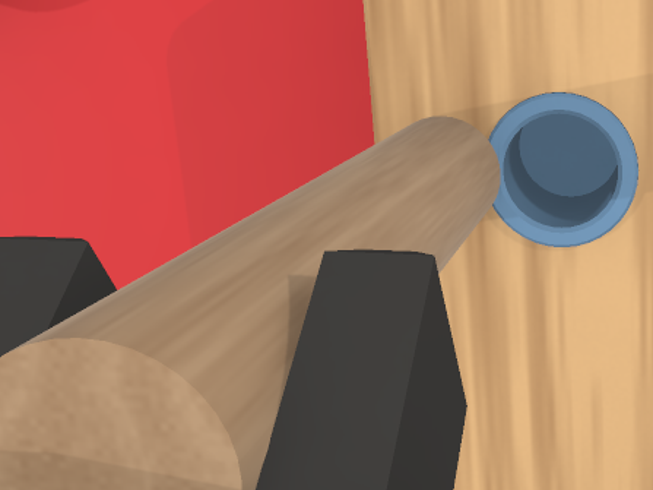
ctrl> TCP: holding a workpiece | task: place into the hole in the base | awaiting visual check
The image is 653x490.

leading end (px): [443, 173]
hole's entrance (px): [560, 172]
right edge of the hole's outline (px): [617, 172]
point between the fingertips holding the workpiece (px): [252, 310]
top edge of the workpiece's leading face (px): [440, 116]
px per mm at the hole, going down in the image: 7.7
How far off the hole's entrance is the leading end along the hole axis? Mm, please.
Hard to tell when looking along the axis: about 0 to 6 mm. A look from the side would settle it.
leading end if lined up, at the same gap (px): [560, 172]
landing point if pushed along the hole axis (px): [444, 172]
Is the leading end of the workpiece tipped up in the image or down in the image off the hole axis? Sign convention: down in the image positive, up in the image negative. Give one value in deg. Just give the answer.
0
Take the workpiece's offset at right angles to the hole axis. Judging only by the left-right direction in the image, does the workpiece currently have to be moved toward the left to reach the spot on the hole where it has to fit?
No
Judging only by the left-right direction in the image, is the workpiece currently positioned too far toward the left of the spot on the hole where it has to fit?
Yes
